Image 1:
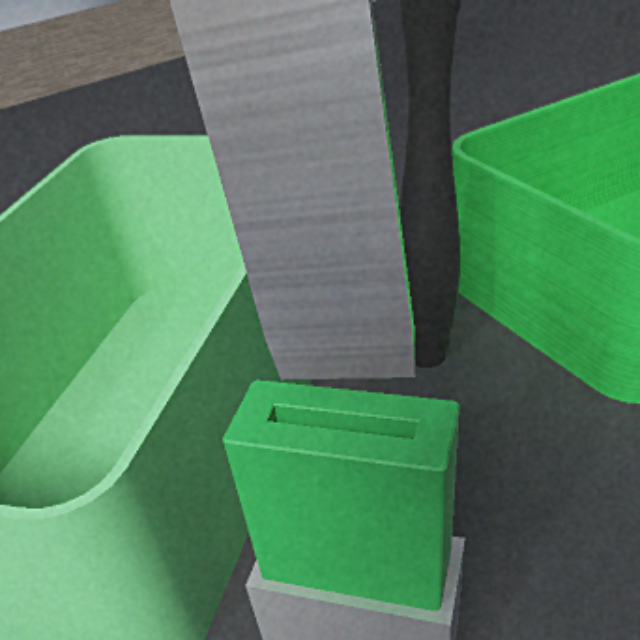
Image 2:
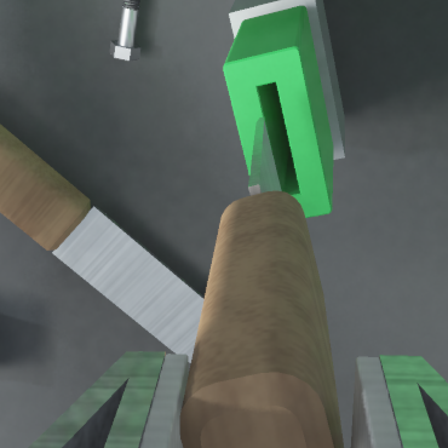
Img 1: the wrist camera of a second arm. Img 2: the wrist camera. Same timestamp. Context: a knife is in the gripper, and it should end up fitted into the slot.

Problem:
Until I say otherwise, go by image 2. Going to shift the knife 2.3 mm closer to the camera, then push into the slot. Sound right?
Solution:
Not yet. Swing the knife's back end 9 deg farther from the camera, pivoting on its tip. Then make that move, and slide it straight in.
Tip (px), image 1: x=346, y=377
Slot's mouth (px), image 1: x=340, y=420
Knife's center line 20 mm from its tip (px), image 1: x=321, y=258
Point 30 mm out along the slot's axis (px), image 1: x=323, y=263
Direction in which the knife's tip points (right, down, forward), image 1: [0.20, 0.77, 0.60]
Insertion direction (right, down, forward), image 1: [0.10, 0.71, 0.70]
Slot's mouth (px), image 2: x=279, y=141
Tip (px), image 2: x=274, y=168
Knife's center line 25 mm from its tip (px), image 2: x=273, y=198
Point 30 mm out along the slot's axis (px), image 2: x=270, y=194
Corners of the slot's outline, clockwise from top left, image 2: x=257, y=86, x=276, y=82, x=300, y=193, x=282, y=197
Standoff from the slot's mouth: 10.6 mm
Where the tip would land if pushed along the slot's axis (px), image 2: x=277, y=151
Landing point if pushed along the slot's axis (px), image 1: x=351, y=425

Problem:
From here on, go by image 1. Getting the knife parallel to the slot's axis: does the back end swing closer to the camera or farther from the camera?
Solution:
Closer

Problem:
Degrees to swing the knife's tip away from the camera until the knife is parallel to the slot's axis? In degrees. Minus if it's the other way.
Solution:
+7

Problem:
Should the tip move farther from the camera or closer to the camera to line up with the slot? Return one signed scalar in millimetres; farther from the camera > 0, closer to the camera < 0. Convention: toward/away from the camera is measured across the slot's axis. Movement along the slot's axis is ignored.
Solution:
+1.6

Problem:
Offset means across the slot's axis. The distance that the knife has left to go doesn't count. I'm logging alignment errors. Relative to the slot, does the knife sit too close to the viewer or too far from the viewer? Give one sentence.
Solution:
It sits too close to the viewer.
